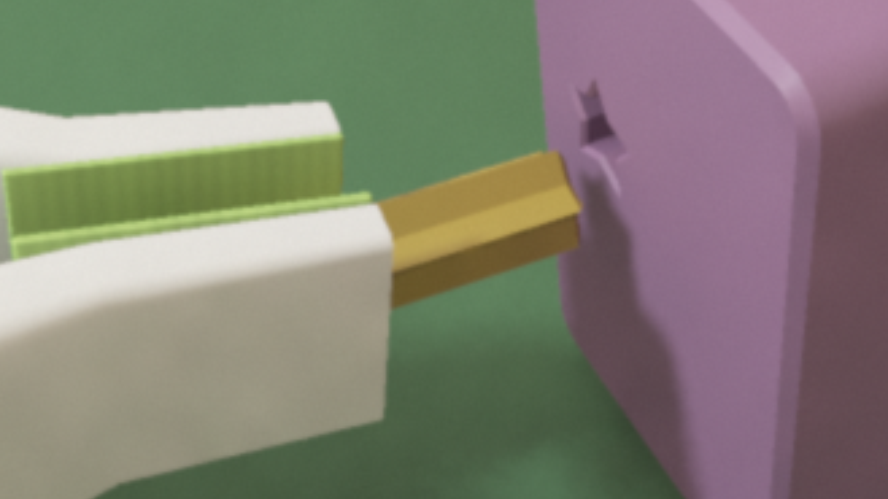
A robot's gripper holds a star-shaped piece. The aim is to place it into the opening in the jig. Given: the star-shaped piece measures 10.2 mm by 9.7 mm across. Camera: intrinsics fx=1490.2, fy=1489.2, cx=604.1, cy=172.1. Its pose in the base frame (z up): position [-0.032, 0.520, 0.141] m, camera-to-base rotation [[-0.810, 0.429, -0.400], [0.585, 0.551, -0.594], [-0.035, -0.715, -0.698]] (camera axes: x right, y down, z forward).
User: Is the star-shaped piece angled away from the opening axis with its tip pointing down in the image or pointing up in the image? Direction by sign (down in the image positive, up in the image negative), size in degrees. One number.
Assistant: +4
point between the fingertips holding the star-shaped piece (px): x=352, y=257
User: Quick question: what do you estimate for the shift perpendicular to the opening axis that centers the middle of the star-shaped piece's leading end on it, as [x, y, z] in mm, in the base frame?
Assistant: [0.0, -0.1, 6.0]
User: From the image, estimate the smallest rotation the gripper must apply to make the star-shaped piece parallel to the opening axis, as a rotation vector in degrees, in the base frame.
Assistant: [0, 0, 6]
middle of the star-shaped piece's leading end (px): x=568, y=192
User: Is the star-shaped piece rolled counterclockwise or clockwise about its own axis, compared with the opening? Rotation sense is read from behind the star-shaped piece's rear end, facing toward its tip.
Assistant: counterclockwise
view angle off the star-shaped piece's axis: 77°
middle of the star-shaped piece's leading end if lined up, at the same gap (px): x=564, y=145
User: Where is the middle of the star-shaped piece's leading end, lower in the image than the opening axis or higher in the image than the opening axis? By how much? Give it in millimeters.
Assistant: lower, 4.2 mm
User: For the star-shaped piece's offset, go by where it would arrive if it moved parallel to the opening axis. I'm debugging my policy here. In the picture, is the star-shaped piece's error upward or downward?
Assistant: Downward
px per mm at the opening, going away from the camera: 3.5
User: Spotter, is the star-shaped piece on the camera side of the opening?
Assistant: No
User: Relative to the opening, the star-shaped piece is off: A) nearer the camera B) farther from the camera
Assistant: B
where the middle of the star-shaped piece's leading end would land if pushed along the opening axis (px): x=600, y=178
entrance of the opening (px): x=597, y=132
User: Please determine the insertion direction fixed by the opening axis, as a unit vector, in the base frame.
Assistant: [-0.99, 0.12, 0.00]
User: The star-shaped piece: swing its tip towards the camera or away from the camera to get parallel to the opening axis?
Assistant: away
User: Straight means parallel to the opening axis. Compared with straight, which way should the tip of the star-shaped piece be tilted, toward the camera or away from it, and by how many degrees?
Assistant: Away from the camera, 4°
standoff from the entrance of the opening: 3.5 mm
